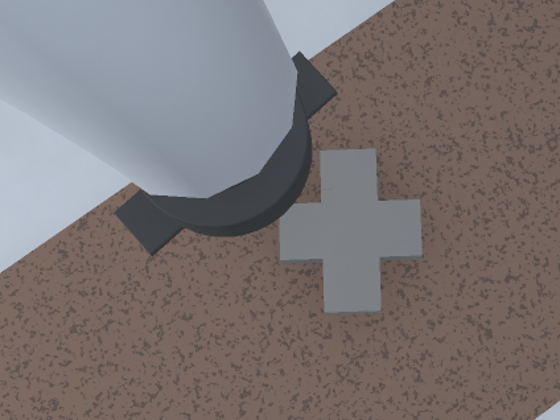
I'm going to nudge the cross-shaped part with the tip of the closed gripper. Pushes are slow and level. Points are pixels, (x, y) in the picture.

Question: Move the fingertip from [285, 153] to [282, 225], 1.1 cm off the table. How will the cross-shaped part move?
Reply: It slides, and turns counterclockwise by about 15° (seen from above).
